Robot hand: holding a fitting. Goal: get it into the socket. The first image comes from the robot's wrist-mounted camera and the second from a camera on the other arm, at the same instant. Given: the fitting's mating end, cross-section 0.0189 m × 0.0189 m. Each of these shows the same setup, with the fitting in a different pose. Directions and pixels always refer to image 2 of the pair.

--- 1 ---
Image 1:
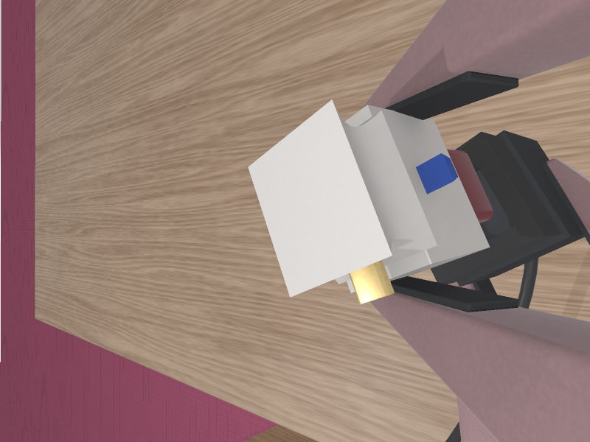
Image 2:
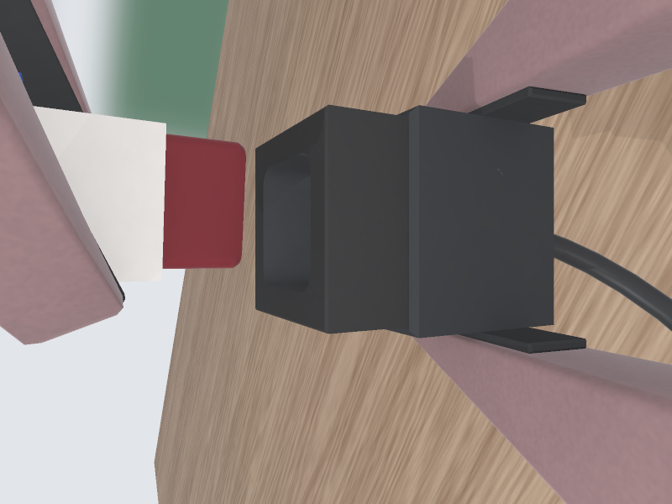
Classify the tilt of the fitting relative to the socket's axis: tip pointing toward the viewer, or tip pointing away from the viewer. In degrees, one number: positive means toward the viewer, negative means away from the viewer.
-3
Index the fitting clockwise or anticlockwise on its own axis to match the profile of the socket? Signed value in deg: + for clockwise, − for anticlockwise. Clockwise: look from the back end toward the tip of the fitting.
-6
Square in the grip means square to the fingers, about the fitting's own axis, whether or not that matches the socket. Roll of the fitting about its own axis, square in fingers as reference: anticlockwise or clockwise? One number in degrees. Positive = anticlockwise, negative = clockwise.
+22
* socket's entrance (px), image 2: [284, 224]
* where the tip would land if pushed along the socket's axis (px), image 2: [278, 207]

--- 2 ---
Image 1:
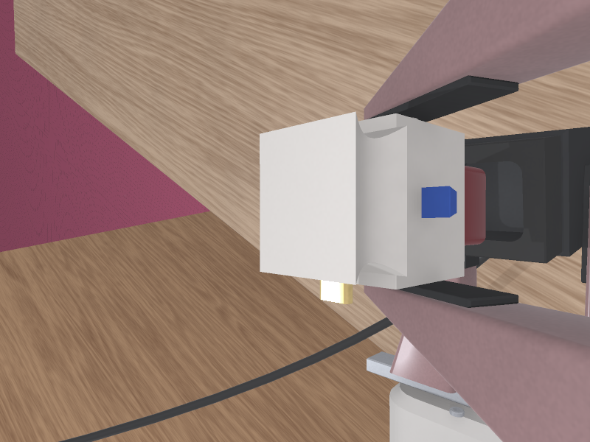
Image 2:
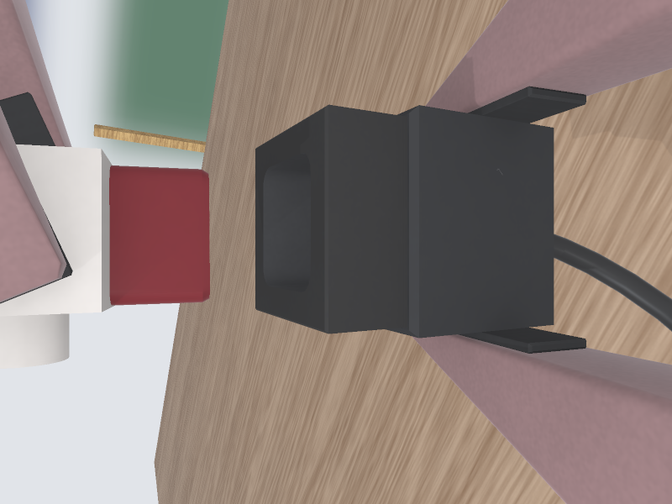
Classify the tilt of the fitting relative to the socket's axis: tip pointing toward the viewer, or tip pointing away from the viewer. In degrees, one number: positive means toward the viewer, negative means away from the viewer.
+10
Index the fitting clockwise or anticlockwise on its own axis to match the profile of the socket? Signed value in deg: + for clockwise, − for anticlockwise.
+2
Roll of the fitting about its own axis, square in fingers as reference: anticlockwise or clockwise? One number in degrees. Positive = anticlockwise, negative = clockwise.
0
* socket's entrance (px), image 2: [284, 224]
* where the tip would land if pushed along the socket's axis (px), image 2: [283, 239]
